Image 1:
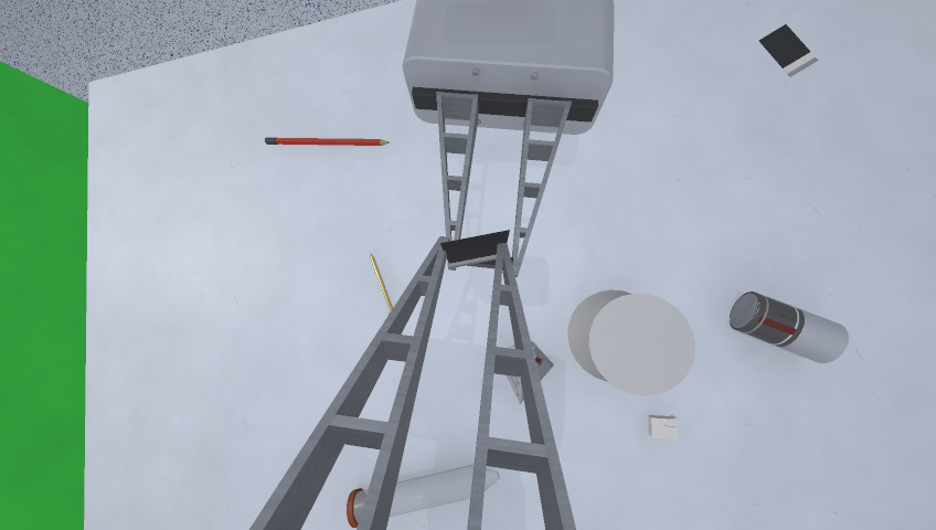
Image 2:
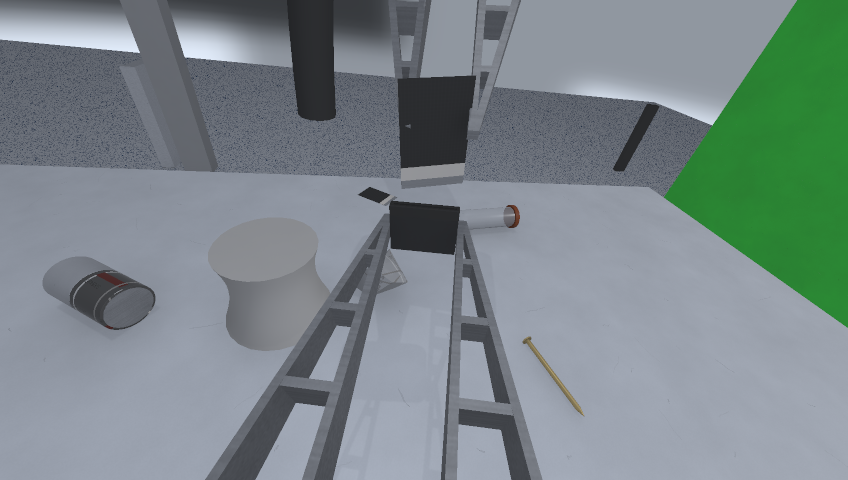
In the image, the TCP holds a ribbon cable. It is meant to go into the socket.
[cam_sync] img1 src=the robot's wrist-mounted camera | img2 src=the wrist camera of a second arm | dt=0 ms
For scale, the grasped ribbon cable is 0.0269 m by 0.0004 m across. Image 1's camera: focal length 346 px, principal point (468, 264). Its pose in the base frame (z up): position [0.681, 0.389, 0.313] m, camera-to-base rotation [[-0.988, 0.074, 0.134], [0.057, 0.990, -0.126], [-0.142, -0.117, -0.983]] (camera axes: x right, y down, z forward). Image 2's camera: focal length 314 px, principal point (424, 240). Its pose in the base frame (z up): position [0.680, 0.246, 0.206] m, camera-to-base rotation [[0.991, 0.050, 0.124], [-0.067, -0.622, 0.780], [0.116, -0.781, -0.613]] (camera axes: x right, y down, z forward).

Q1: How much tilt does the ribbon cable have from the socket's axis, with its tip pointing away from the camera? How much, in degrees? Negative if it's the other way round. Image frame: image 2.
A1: 6

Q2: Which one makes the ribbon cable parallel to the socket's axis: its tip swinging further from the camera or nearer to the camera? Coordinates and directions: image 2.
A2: nearer

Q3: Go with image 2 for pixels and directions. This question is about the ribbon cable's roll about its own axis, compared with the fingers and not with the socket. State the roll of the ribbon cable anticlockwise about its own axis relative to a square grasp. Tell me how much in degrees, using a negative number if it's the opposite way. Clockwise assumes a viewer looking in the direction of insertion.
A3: 18

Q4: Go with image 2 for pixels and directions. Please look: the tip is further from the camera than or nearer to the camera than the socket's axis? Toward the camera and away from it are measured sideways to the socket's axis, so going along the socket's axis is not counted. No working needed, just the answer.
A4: further

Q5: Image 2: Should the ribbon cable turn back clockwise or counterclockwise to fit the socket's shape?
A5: clockwise

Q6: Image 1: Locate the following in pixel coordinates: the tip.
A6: (477, 262)

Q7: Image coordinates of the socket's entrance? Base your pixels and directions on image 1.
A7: (483, 258)

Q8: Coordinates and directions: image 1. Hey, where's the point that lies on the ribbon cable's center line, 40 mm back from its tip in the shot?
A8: (475, 239)

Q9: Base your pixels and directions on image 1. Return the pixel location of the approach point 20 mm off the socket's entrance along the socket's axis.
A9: (482, 252)

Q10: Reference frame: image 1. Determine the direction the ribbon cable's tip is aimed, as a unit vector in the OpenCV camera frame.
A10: [0.05, 0.22, 0.97]

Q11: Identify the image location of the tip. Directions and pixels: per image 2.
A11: (432, 185)

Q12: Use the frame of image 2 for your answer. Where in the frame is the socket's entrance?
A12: (424, 205)

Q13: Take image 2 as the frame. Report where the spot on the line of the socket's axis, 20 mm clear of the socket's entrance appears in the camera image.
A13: (426, 163)

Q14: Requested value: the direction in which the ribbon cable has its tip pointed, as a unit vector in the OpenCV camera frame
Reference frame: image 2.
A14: [-0.02, 0.71, 0.70]

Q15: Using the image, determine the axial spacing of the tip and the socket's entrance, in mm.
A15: 8.1 mm

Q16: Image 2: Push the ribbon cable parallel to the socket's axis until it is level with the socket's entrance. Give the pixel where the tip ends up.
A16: (431, 201)

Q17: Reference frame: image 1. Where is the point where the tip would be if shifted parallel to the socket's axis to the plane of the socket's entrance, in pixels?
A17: (477, 264)

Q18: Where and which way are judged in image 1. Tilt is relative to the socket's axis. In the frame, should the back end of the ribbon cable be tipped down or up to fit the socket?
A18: down

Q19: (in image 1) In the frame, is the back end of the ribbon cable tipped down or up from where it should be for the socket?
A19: up

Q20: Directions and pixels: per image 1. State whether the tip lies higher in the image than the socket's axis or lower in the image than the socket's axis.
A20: lower
